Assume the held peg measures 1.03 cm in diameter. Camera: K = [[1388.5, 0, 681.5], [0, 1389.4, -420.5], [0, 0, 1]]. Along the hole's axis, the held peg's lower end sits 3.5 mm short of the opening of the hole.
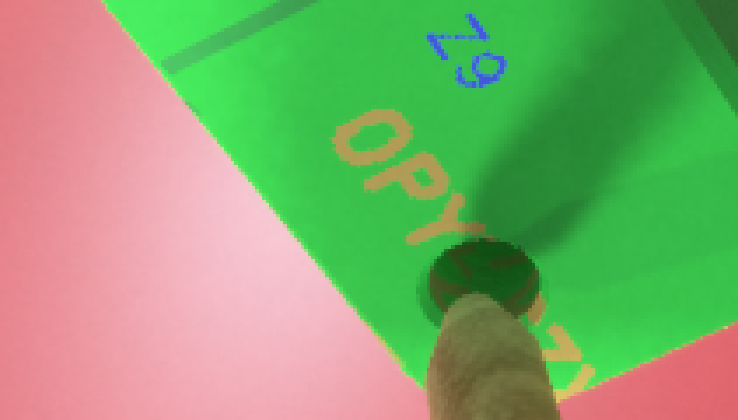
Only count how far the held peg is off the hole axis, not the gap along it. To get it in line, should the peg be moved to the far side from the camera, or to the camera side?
To the far side from the camera, 0.9 mm.

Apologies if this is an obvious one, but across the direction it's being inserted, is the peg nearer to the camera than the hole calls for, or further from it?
nearer

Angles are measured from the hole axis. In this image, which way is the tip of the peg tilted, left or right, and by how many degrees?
Left, 17 degrees

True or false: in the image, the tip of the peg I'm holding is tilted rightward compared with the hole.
False
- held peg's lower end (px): (470, 314)
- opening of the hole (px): (483, 290)
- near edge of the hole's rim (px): (488, 246)
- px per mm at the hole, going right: 10.8
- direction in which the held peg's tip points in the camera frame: [-0.32, -0.31, 0.89]
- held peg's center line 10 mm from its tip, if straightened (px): (457, 412)
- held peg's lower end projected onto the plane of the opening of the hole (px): (474, 282)
